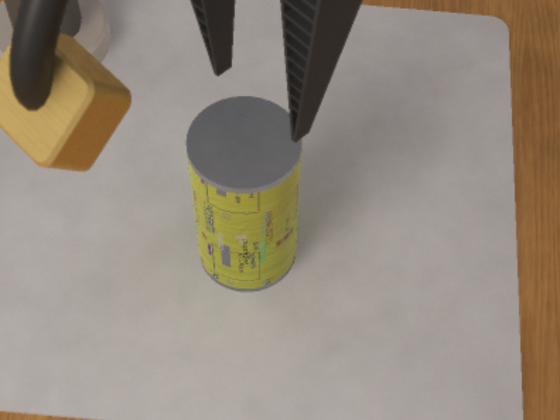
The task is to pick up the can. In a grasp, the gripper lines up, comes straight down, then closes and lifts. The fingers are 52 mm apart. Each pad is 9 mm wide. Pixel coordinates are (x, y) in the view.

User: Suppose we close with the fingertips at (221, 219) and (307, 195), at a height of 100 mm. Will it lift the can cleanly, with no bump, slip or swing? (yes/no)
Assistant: no
